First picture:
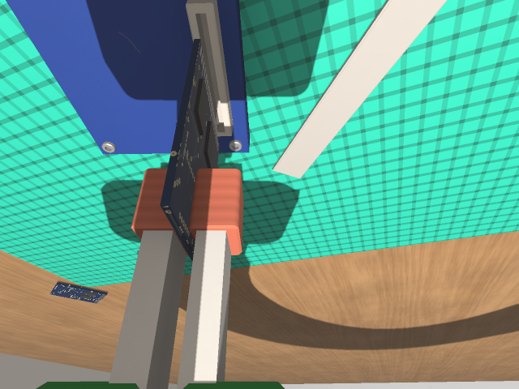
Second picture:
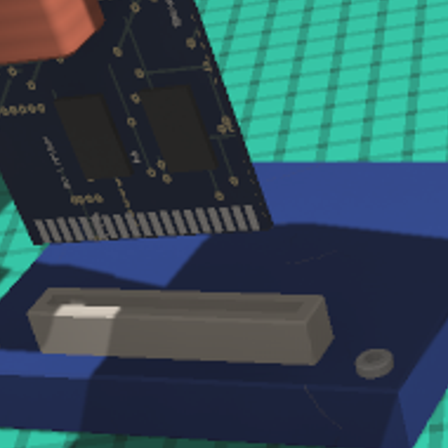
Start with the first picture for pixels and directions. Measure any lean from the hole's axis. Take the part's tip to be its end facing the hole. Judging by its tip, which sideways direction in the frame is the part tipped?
Left

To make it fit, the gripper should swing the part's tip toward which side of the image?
Right

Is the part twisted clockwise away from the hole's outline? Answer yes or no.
Yes

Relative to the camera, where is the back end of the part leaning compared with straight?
Away from the camera
